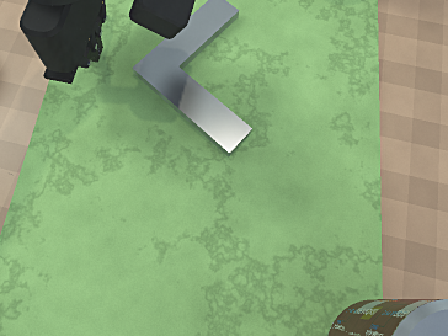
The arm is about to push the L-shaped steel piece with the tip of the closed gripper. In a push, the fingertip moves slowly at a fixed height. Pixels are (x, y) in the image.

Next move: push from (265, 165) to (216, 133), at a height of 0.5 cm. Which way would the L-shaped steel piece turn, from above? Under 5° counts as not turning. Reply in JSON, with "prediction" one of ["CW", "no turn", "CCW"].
{"prediction": "CW"}
